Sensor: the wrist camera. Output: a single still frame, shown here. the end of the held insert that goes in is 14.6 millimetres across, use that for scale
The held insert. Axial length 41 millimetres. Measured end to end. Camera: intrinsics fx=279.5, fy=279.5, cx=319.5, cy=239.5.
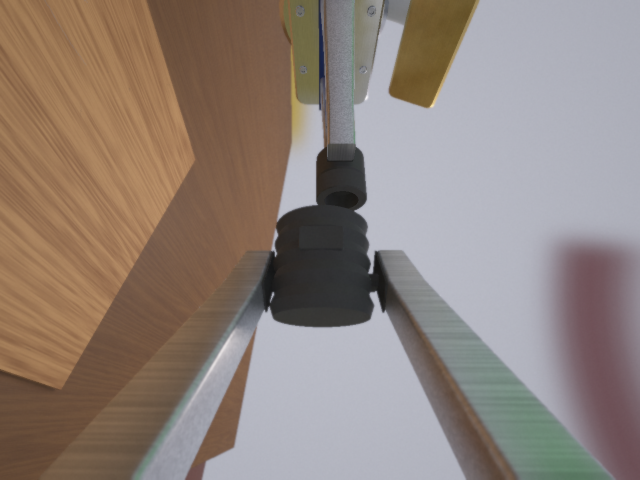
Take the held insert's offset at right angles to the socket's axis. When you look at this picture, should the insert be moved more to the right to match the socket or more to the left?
right

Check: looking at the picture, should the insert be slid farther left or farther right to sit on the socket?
Farther right

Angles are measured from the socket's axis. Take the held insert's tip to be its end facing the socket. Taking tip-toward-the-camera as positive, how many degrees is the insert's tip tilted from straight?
-2 degrees

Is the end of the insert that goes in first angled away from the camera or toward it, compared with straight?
away

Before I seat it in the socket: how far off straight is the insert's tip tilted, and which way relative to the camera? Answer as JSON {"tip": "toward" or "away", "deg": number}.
{"tip": "away", "deg": 2}

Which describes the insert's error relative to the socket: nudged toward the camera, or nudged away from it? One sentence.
It's nudged toward the camera.
